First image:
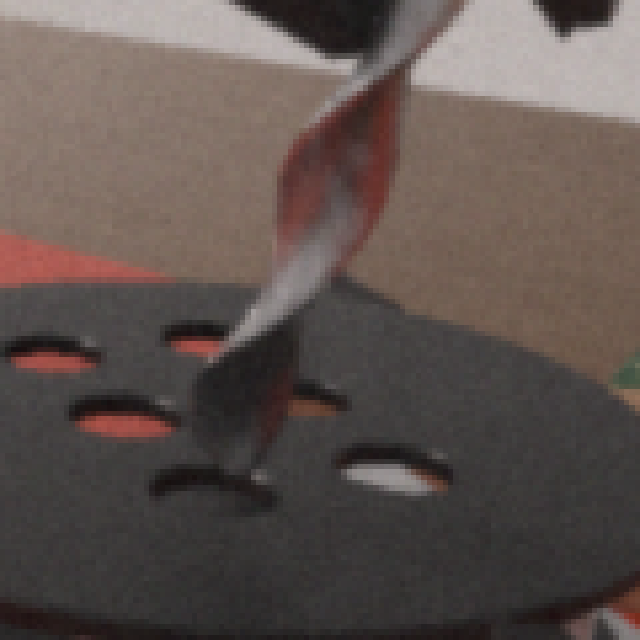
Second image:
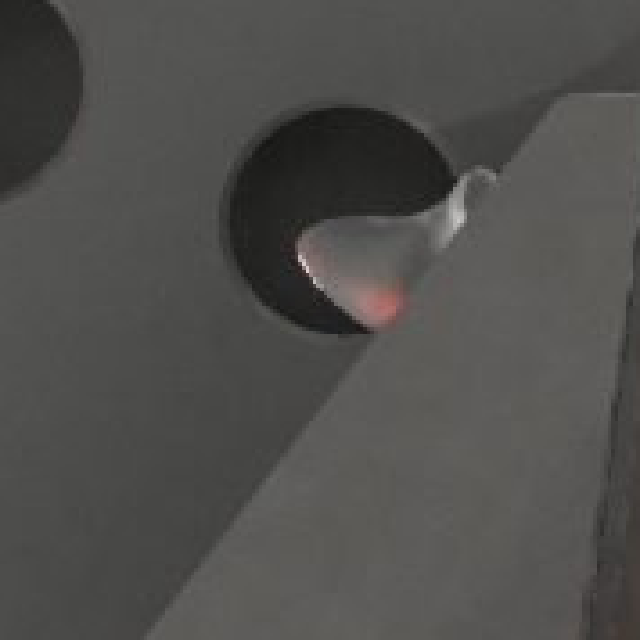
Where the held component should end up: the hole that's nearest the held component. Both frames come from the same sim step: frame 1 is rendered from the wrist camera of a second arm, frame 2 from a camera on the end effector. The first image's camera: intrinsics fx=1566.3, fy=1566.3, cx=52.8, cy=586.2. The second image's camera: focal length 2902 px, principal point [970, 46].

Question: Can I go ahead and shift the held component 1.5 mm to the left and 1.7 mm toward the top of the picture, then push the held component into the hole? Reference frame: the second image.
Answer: No. Swing the held component's rear end 20° to the left, pivoting on its leading end. Then make that move, and push it straight in.
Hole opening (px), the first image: [214, 489]
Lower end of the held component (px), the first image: [219, 446]
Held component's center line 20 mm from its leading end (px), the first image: [306, 246]
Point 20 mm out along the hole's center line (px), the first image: [236, 265]
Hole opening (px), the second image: [347, 220]
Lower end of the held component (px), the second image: [381, 257]
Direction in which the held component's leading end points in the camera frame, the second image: [-0.54, 0.04, 0.84]
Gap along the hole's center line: 5.0 mm
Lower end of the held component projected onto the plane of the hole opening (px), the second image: [379, 255]
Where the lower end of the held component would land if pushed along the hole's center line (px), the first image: [214, 500]
